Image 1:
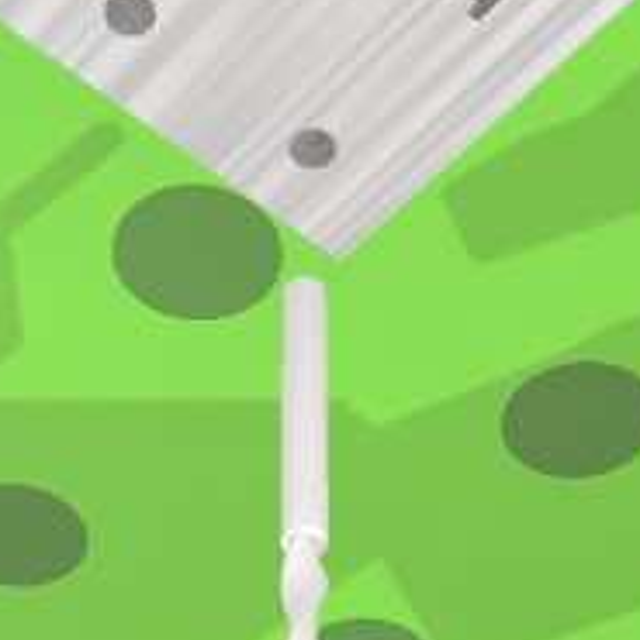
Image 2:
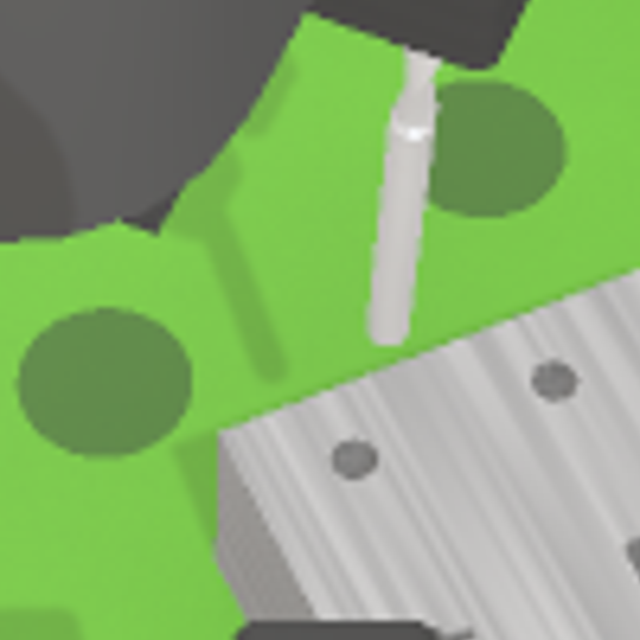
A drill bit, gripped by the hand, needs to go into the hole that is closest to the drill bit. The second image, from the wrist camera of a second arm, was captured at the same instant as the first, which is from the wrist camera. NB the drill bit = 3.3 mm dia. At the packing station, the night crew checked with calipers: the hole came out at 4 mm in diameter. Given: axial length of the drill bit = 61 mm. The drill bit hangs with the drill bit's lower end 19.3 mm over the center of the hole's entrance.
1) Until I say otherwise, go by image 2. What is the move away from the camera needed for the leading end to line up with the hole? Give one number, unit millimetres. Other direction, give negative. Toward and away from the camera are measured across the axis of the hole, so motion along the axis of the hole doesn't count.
-0.3
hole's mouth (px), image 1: (313, 149)
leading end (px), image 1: (304, 290)
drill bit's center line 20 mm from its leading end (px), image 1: (304, 473)
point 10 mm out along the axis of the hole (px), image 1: (313, 227)
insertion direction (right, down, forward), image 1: [0.00, -0.82, 0.57]
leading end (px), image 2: (387, 331)
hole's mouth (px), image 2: (354, 459)
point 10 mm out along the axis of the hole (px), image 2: (361, 396)
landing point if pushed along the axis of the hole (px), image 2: (372, 458)
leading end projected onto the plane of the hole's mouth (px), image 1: (304, 135)
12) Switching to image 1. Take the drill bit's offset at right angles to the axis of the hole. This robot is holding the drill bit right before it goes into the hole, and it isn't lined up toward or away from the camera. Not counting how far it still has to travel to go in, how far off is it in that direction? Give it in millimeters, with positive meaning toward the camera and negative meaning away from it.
+1.4 mm
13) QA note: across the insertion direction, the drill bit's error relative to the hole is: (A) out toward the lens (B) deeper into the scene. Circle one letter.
A
